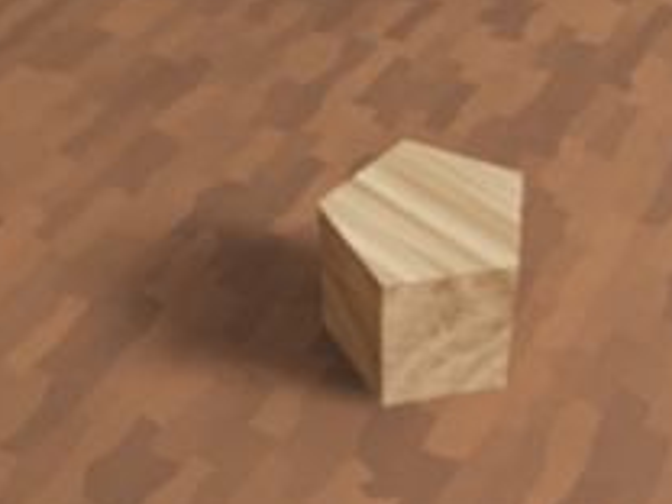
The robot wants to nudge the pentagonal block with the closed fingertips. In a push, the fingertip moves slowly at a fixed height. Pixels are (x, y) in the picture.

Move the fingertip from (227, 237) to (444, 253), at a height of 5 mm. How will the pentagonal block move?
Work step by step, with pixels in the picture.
In the picture, it goes mostly right.
The center of mass is at (426, 274). Projected to the push's height, it's at (425, 319).
The push's line passes above the center of mass.
Pushing right, above the center of mass, turns it clockwise.
Answer: It slides, and turns clockwise by about 35° (seen from above).
